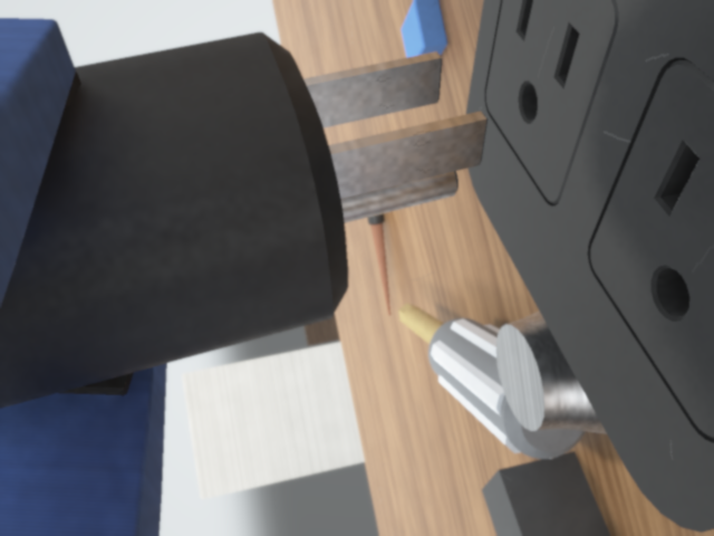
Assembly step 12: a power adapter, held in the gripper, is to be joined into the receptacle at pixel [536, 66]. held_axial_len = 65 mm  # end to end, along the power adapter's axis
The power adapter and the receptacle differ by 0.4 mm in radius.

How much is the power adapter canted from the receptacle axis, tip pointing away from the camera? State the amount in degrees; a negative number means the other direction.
+1
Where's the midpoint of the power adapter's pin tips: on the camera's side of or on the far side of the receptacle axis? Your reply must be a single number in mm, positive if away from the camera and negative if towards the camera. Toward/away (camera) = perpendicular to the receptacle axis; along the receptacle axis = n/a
-11.1
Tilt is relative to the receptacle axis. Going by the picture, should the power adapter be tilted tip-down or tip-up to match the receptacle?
tip-down
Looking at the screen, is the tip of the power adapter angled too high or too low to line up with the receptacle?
Too high
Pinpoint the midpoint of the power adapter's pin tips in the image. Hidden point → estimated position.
(456, 141)
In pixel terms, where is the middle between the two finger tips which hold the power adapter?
(75, 197)
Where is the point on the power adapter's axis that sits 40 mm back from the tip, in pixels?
(127, 217)
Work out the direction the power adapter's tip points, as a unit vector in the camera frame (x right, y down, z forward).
[0.96, -0.25, 0.16]
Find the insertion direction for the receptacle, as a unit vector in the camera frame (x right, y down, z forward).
[0.97, -0.18, 0.16]
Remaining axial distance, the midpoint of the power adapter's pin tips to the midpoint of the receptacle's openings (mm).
16.9 mm
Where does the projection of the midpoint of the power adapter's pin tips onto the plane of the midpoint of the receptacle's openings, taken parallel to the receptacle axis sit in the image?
(582, 122)
